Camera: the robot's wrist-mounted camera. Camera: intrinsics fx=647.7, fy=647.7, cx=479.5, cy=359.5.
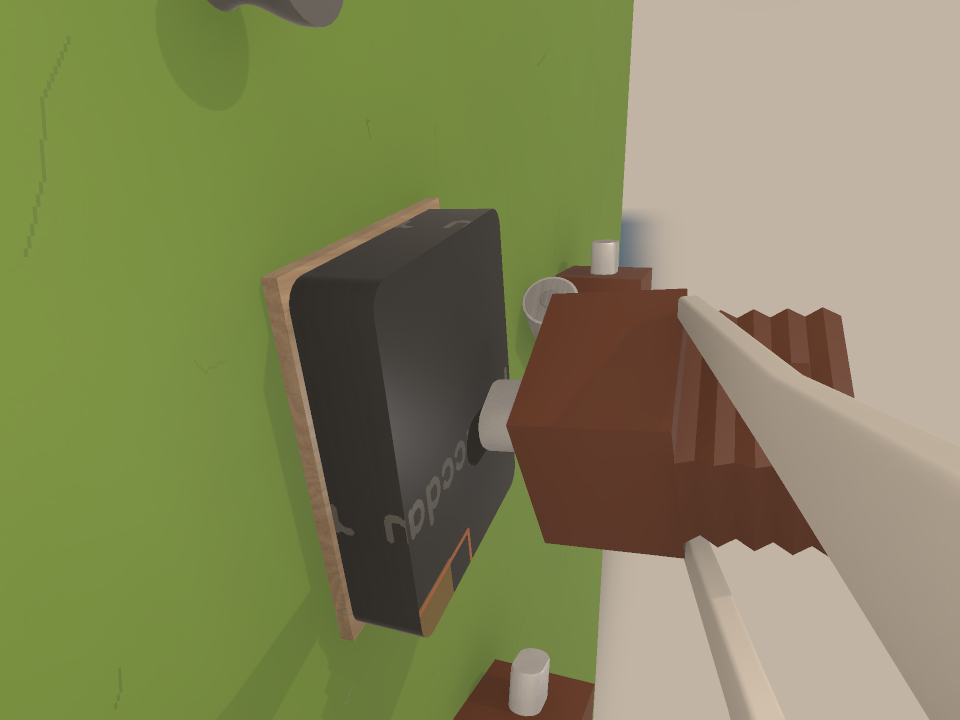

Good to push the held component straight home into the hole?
No. Swing the held component's back end 4° toward the bottom of the picture and 3° to the far side, pivoting on its tip. Turn it 17° clockwise, as seen from its back end. Move the held component 0.005 m toward the bottom of the picture and 0.003 m to the far side. Then push it straight in.
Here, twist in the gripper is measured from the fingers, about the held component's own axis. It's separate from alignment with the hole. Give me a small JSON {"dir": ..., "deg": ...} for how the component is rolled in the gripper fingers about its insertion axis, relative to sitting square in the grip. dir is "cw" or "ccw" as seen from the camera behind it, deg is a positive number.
{"dir": "ccw", "deg": 17}
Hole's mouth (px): [482, 431]
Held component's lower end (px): [491, 414]
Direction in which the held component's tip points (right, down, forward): [-0.92, 0.00, 0.38]
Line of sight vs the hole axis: 71°
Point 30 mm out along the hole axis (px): [583, 444]
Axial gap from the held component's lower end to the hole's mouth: 0.003 m
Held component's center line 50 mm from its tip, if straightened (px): [671, 434]
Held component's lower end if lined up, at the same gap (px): [493, 432]
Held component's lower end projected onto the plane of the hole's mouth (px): [480, 412]
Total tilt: 5°
